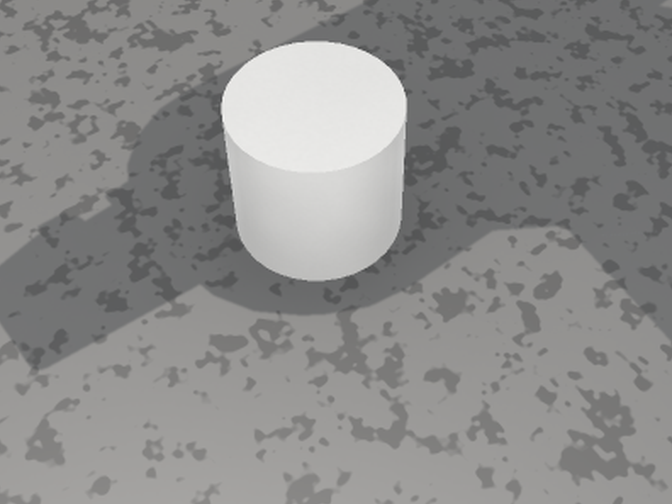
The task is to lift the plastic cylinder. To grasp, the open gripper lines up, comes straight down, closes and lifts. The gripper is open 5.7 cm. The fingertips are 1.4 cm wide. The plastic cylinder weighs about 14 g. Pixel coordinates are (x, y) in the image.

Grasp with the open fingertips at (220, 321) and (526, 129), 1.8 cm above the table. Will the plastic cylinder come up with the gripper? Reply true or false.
false
